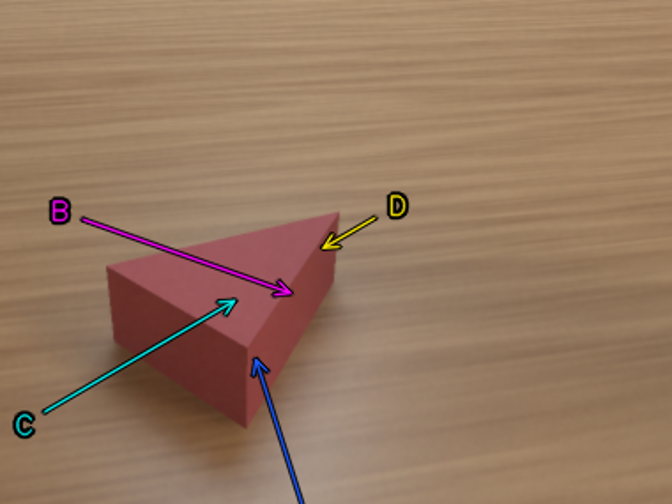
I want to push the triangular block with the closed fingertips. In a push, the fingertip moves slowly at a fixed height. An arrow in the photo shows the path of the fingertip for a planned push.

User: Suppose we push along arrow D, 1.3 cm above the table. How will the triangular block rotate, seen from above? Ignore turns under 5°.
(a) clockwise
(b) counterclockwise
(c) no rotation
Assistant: c
